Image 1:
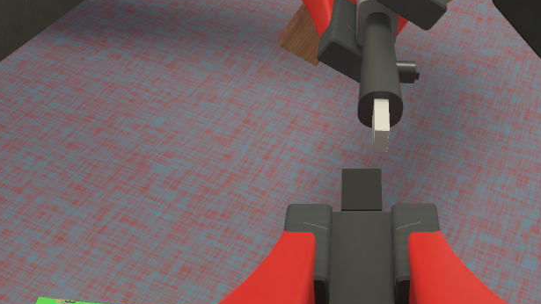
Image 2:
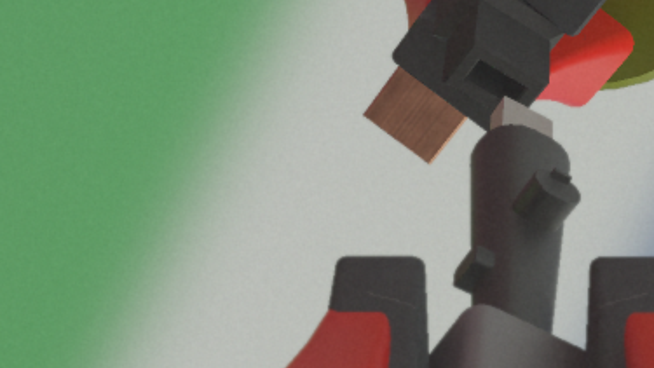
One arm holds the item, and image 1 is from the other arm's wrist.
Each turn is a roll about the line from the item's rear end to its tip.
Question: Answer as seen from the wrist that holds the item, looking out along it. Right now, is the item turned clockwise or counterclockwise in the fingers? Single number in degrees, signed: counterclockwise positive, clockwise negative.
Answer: -31
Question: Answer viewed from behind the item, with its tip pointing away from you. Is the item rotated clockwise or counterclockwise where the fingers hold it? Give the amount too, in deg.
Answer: clockwise, 31 degrees
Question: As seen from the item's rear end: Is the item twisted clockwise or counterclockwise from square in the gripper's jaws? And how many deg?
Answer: clockwise, 31 degrees
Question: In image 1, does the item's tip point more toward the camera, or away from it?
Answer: toward
